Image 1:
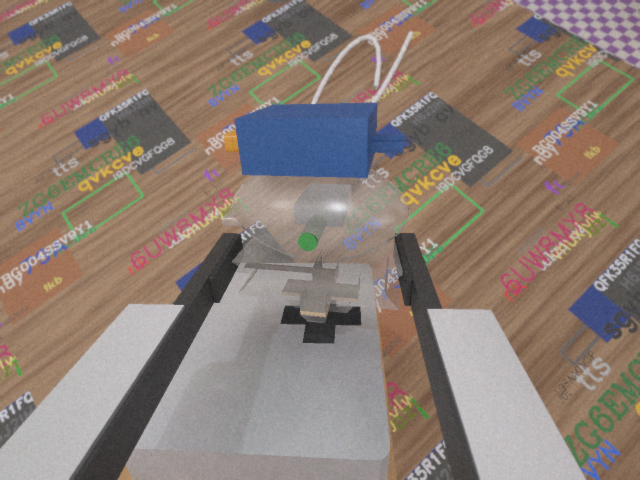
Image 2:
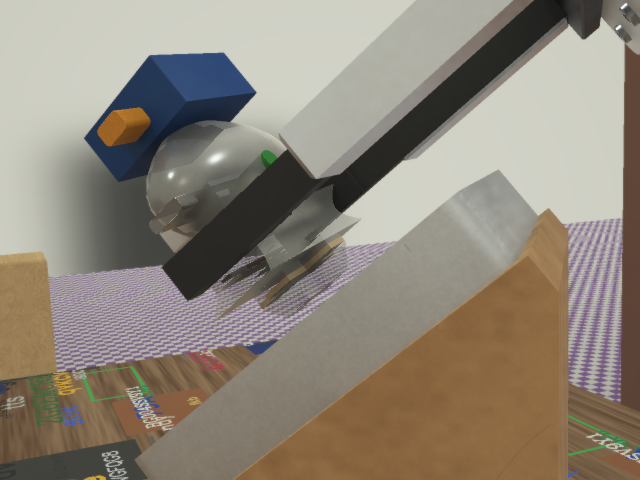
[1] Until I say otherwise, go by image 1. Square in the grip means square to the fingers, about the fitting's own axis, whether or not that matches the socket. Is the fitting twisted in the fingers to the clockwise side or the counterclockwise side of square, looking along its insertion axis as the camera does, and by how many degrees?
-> the clockwise side, 8 degrees

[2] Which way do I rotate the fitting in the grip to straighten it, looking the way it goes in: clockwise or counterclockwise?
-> counterclockwise

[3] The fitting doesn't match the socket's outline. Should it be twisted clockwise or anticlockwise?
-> anticlockwise

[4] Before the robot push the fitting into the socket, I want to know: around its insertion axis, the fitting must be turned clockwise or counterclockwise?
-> Counterclockwise

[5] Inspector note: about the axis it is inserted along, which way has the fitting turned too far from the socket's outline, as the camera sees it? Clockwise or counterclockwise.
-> clockwise
